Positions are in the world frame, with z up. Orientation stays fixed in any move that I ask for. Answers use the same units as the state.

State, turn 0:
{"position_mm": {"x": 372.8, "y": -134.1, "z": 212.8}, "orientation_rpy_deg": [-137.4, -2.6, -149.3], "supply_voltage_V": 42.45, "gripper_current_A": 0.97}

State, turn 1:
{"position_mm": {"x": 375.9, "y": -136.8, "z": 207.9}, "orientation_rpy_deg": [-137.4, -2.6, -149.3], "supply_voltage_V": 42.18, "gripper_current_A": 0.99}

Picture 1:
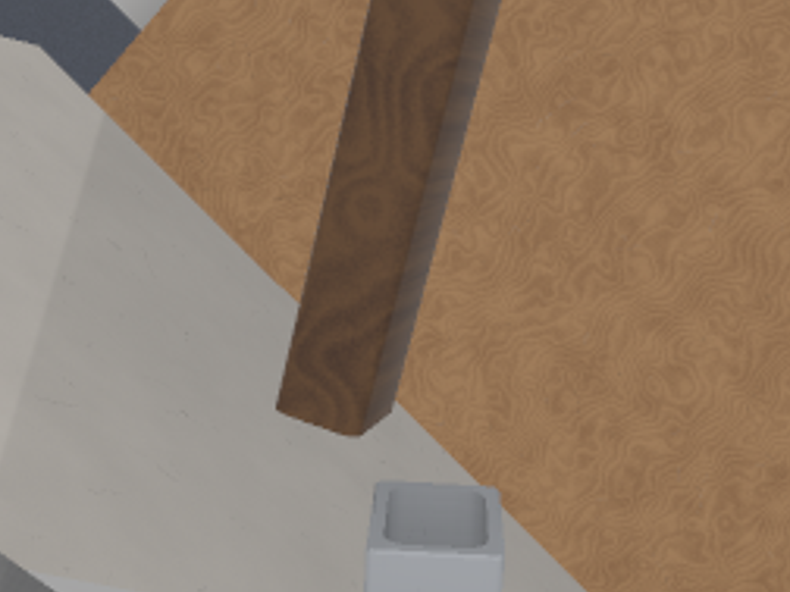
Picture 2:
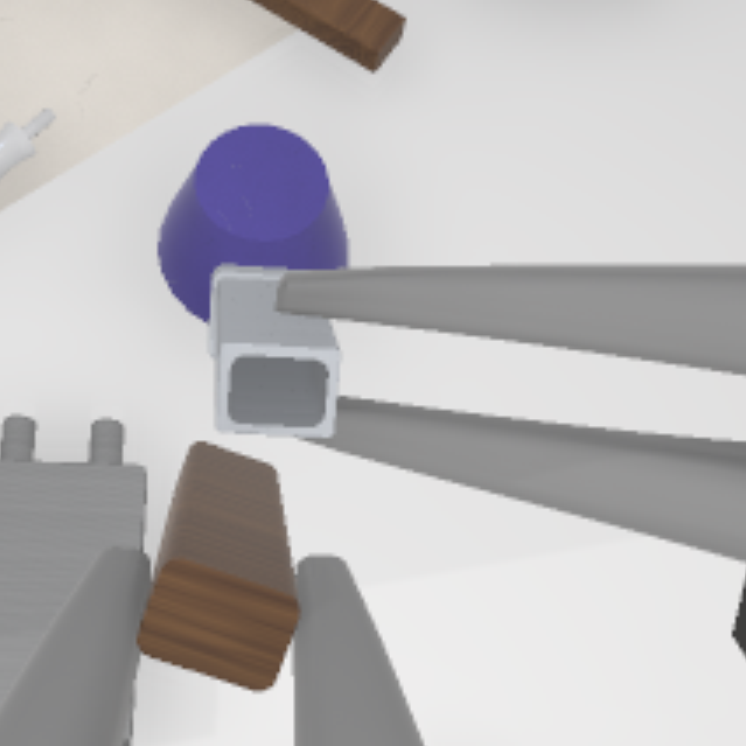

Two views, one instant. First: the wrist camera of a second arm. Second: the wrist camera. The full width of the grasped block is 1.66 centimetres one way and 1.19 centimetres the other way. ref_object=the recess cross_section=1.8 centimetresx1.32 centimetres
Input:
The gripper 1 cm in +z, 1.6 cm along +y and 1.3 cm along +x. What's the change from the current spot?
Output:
{"x": 13.0, "y": 16.0, "z": 10.0}
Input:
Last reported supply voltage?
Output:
42.18 V
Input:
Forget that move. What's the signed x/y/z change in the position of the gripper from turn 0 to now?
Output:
{"x": 3.1, "y": -2.7, "z": -4.9}
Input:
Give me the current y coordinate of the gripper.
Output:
-136.8 mm
